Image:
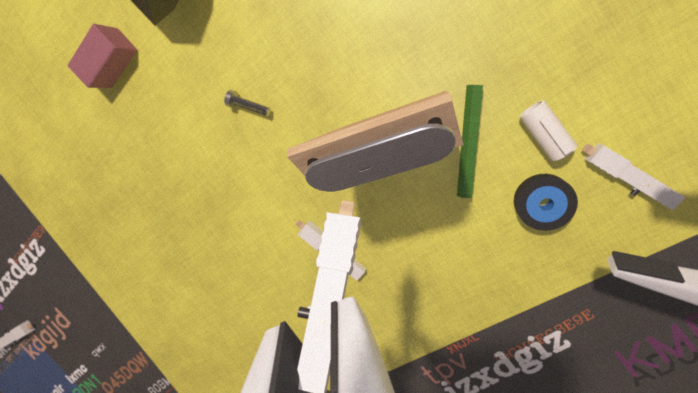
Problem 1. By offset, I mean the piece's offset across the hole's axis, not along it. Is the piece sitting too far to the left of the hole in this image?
Yes
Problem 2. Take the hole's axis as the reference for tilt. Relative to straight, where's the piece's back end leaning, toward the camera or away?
It's leaning away from the camera.
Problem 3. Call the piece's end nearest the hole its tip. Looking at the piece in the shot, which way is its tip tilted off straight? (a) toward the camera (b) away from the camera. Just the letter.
a
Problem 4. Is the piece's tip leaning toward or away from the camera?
It's leaning toward the camera.
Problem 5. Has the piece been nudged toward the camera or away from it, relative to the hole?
Toward it
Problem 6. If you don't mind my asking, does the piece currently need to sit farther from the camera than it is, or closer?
farther
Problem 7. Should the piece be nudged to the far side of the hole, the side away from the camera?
Yes
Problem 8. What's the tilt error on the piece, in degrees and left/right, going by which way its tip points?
16° right
